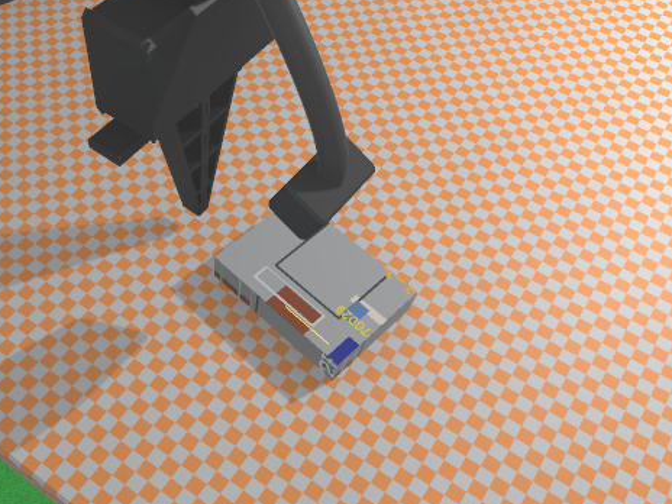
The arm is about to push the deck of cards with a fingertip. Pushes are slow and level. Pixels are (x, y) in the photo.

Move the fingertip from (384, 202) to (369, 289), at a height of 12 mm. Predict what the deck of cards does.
It slides, and turns clockwise by about 20° (seen from above).
